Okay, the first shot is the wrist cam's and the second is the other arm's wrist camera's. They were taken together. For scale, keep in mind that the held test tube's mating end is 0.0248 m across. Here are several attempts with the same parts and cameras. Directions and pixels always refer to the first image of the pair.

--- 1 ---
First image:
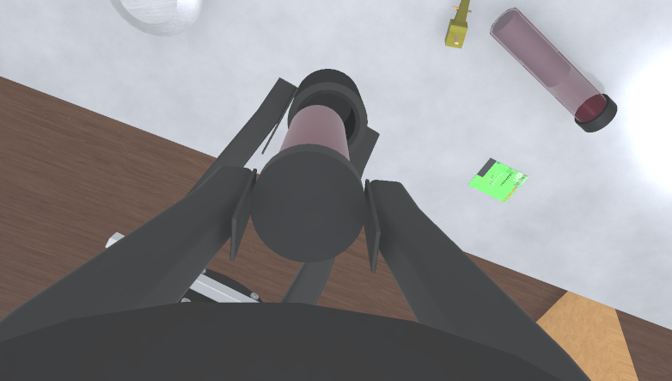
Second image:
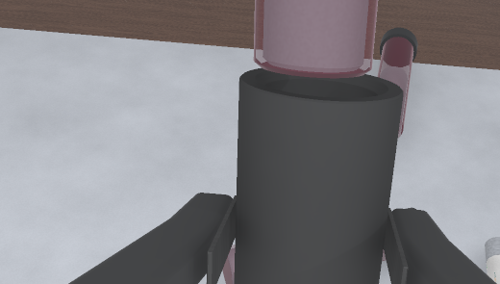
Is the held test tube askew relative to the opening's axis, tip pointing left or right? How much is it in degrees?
0°
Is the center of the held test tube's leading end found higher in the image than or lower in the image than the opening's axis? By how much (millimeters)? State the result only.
4 mm lower
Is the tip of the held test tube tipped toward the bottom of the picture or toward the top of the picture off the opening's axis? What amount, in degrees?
2° down
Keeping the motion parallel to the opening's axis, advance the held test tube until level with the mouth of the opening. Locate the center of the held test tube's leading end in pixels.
[317, 130]

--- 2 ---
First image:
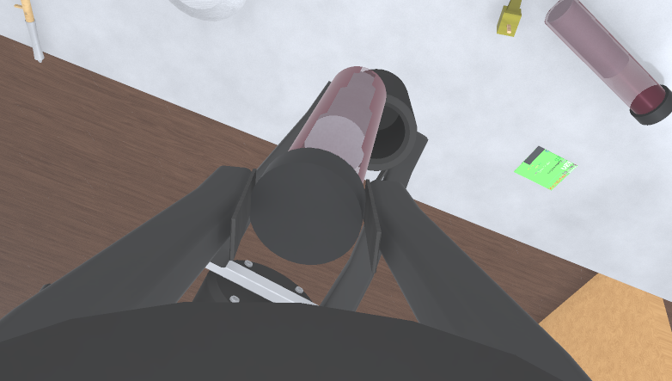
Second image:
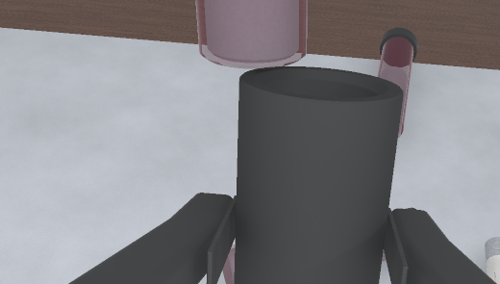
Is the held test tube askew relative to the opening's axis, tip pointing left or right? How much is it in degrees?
6° right
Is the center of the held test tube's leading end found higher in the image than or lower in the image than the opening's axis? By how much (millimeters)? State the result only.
18 mm higher
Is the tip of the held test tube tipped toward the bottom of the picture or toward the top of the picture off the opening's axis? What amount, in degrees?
4° up
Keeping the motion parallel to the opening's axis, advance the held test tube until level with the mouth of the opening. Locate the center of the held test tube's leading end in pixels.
[357, 92]

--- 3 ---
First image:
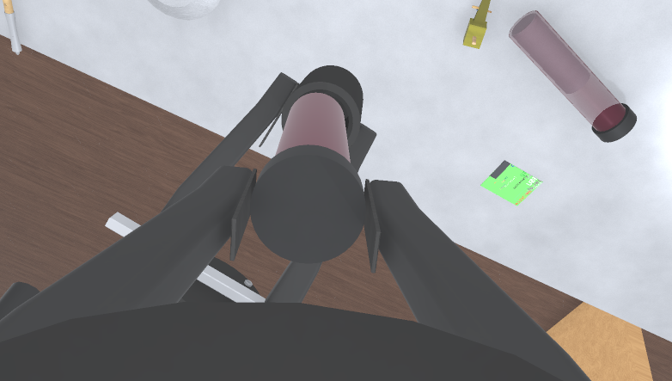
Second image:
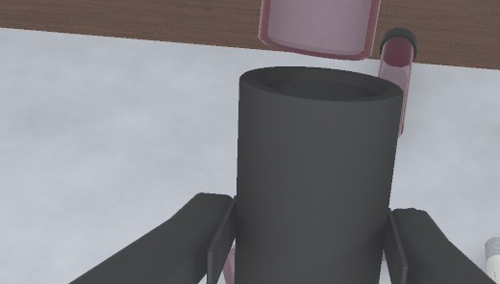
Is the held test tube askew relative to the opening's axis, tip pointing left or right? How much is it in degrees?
5° left
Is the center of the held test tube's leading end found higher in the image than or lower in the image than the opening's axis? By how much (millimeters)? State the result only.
2 mm higher
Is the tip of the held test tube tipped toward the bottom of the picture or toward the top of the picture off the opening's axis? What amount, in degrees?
0°
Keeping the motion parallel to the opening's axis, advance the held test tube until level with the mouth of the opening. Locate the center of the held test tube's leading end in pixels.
[317, 117]
